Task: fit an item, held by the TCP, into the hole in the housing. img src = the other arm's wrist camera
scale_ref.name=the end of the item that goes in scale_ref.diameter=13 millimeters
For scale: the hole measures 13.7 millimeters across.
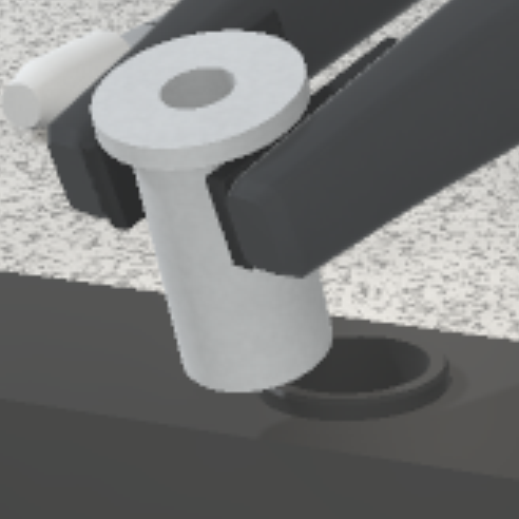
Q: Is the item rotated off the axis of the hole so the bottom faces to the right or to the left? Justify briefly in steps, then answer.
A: Bottom at (257, 346)
20 mm back along its center line: (211, 145)
If it were straight, that would be at (244, 117)
The difference has a component of 34.1 px to the left
At about 12.28 px/mm, that's 34.1 / 12.28 = 2.8 mm
Its top leans asin(2.8 / 20) = 8° that way, so its bottom points to the right
=> Right

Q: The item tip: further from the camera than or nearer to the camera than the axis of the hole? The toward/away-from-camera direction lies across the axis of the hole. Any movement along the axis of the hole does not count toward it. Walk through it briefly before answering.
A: Bottom at (257, 346), hole at (352, 364)
Gap along the axis ≈ 5.1 mm
Pushed straight in, it lands at (260, 402)
Its miss has a component of 33.0 px nearer to the camera
Scale that way ≈ 4.27 px/mm
Offset = 33.0 / 4.27 = 7.7 mm
=> Nearer

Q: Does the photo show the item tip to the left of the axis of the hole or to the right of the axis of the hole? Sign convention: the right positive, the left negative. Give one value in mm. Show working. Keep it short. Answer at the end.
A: Bottom at (257, 346), hole at (352, 364)
Gap along the axis ≈ 5.1 mm
Pushed straight in, it lands at (260, 402)
Its miss has a component of 93.4 px to the left
Scale that way ≈ 11.57 px/mm
Offset = 93.4 / 11.57 = 8.1 mm
=> -8.1

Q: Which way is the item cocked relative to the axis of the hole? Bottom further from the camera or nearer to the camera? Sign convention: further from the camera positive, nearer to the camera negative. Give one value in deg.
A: 14

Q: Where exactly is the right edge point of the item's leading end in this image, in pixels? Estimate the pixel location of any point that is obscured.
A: (332, 333)

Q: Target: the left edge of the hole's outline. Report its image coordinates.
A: (274, 368)

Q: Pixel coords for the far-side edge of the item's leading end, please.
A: (253, 304)

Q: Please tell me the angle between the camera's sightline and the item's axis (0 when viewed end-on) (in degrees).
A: 56°

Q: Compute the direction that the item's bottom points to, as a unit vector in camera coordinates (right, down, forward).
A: [0.19, 0.75, 0.63]

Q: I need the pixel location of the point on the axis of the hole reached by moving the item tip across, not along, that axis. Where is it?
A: (349, 309)
